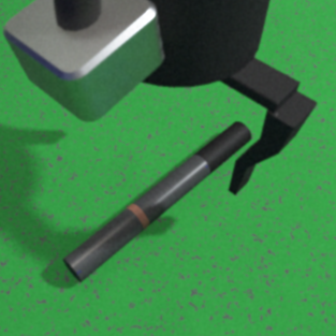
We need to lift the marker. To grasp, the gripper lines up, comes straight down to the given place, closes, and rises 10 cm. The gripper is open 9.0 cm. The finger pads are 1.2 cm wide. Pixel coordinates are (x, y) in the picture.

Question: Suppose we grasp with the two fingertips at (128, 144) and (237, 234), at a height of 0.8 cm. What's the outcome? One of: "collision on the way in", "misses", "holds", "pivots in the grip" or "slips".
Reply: holds
